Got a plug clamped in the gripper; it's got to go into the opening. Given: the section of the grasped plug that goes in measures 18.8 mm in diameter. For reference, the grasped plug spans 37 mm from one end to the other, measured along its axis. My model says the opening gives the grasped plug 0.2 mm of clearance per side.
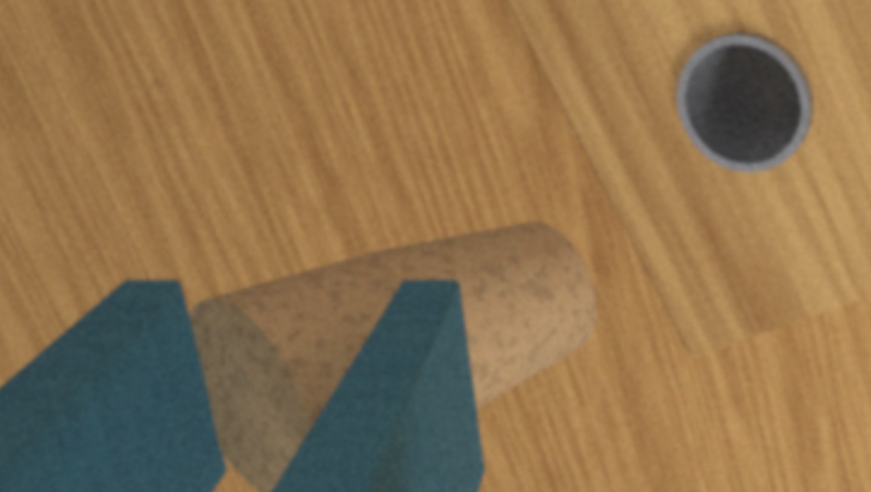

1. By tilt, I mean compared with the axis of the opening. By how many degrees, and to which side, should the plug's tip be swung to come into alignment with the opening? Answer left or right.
24 degrees, left
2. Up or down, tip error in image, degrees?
Down 2°
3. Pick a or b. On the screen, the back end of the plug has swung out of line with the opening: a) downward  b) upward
b
